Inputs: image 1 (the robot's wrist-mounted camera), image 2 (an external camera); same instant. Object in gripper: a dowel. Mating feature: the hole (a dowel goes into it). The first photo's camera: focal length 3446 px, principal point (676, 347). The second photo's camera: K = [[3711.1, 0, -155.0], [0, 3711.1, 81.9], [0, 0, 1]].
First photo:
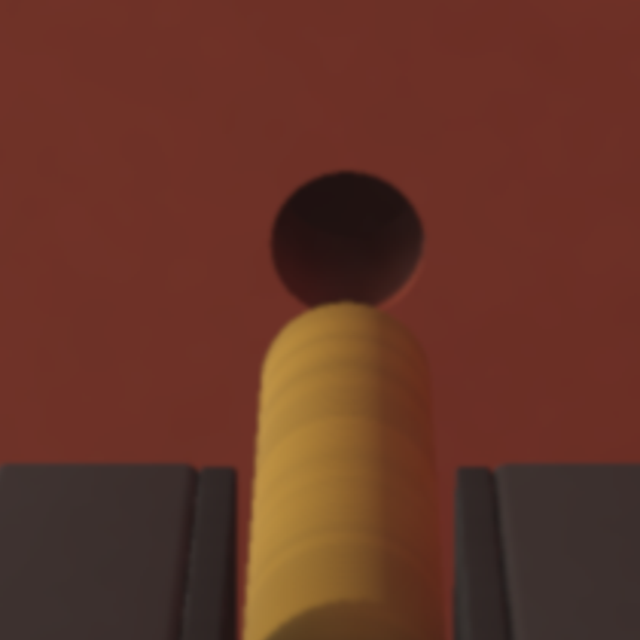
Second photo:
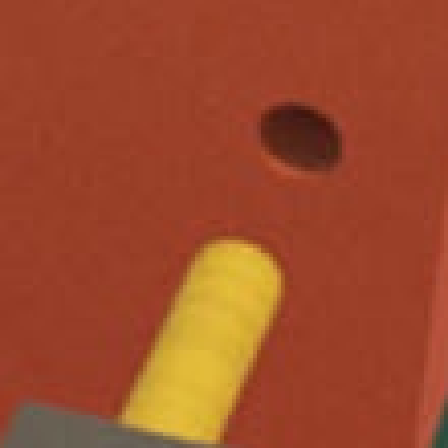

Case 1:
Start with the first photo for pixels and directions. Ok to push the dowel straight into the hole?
Yes. It's lined up and straight, so guide it straight in.
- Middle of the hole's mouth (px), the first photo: (347, 244)
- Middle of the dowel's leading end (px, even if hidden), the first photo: (346, 379)
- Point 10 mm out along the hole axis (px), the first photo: (347, 306)
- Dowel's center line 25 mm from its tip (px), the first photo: (345, 593)
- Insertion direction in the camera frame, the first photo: [-0.09, -0.34, 0.94]
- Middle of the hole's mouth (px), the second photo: (298, 141)
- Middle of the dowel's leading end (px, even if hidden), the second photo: (238, 275)
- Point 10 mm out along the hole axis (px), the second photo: (270, 205)
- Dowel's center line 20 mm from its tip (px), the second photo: (174, 419)
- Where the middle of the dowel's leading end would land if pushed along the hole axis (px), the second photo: (299, 141)
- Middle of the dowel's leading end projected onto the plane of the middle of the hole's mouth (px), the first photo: (347, 244)
